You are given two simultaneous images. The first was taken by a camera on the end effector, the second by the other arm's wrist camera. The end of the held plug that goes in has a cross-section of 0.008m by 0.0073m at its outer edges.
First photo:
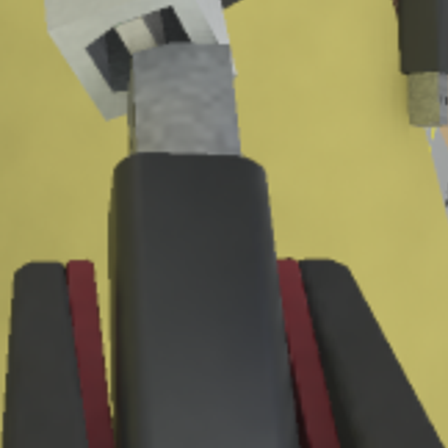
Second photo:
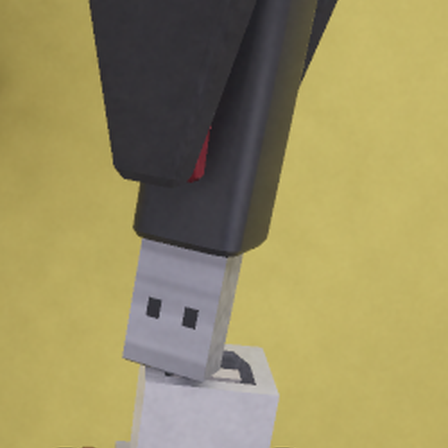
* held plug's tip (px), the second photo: x=176, y=362
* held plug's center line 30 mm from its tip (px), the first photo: x=199, y=411
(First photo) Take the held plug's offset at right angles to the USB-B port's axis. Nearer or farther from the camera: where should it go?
nearer
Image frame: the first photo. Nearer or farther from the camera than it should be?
farther
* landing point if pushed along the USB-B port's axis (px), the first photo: x=175, y=72
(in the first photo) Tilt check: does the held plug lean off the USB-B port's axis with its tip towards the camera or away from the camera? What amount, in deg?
away, 2°
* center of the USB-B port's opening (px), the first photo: x=143, y=54
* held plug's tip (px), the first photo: x=176, y=76
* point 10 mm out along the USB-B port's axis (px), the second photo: x=222, y=264
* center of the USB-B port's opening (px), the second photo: x=207, y=363
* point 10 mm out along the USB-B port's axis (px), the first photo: x=159, y=153
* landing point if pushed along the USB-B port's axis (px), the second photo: x=175, y=366
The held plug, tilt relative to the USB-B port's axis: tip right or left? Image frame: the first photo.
right
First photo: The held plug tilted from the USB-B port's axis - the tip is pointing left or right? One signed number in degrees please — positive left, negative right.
-4
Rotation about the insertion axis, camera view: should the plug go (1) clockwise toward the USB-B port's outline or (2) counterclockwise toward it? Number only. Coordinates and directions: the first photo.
2
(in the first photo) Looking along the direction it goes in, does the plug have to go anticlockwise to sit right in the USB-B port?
Yes
